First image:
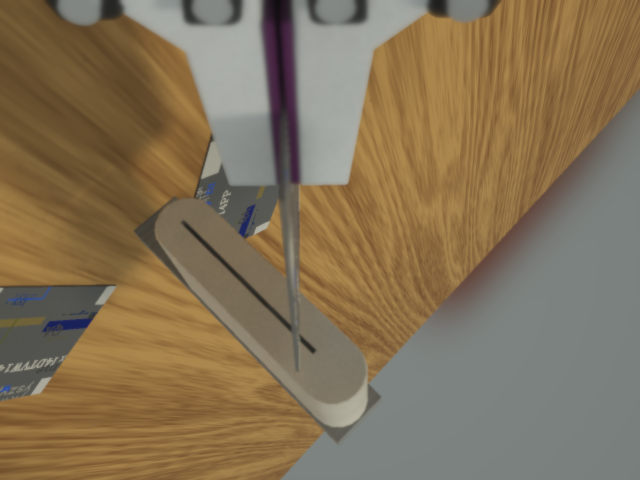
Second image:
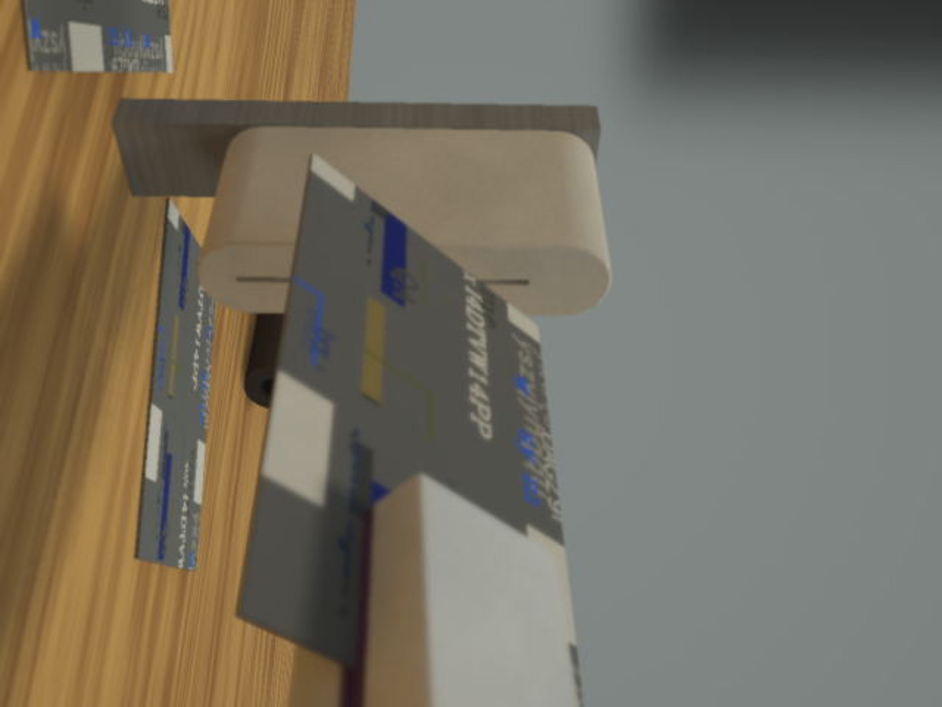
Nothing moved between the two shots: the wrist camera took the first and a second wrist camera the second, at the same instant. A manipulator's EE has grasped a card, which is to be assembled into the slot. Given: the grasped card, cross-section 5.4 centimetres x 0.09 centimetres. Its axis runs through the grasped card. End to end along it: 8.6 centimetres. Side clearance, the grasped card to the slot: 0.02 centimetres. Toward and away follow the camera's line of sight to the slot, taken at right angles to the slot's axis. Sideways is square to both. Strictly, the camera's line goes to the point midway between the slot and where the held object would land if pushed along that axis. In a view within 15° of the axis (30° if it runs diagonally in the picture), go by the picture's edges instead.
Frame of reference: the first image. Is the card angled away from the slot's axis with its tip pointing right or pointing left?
Left

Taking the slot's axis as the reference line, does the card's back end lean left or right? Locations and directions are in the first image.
Right

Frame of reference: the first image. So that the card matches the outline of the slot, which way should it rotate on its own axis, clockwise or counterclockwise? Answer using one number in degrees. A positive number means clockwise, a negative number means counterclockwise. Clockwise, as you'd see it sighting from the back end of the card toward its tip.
-44

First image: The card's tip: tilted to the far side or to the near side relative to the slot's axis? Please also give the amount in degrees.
1° to the near side
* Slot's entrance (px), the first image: x=245, y=283
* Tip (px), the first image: x=297, y=272
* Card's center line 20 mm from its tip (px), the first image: x=295, y=239
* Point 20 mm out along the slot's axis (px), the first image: x=231, y=255
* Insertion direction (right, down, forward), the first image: [0.06, 0.40, 0.91]
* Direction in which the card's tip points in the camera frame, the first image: [-0.01, 0.44, 0.90]
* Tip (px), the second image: x=432, y=246
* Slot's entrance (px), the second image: x=383, y=281
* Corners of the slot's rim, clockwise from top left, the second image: x=241, y=276, x=524, y=280, x=523, y=285, x=242, y=282
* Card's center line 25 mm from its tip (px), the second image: x=432, y=342
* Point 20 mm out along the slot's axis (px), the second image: x=377, y=360
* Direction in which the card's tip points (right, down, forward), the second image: [-0.03, -0.68, 0.73]
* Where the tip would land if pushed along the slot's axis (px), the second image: x=432, y=234
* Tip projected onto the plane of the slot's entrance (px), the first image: x=298, y=277
